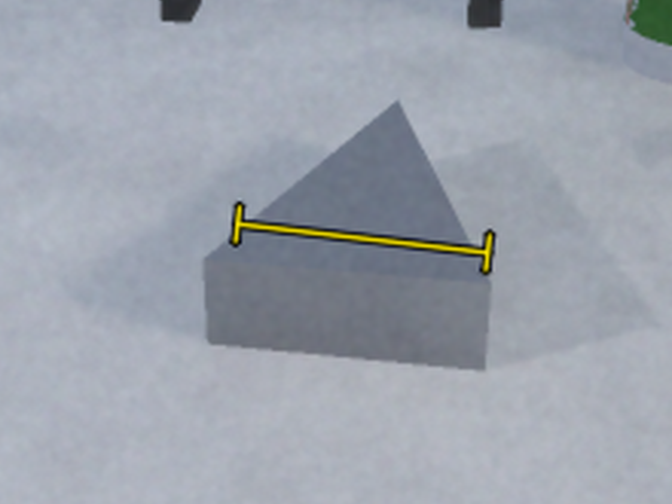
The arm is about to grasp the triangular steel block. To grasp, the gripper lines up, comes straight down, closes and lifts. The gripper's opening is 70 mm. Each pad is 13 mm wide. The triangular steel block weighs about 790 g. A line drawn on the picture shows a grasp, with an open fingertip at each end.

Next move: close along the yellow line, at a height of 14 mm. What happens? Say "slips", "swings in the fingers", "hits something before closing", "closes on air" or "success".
success
